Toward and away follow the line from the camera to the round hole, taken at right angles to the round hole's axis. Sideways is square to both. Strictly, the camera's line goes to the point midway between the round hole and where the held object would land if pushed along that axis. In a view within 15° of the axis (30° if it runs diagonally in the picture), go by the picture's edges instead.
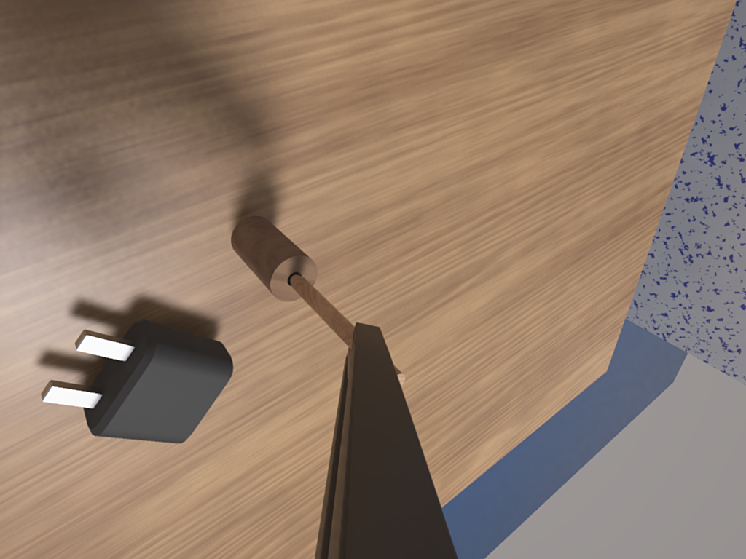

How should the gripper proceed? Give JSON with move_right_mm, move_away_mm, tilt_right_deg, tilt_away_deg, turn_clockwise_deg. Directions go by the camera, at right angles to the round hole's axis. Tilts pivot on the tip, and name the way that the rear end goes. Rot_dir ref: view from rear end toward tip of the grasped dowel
{"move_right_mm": 0.0, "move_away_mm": 0.0, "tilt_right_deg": 0, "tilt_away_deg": 0, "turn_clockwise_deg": 0}

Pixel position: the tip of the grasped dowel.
[294, 279]

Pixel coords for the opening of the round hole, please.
[294, 279]

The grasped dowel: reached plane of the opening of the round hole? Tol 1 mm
yes

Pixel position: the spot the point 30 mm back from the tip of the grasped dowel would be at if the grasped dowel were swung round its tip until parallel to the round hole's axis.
[338, 323]

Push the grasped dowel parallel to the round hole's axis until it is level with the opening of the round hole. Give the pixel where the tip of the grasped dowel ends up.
[294, 279]

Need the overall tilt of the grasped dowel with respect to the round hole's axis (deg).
0 degrees
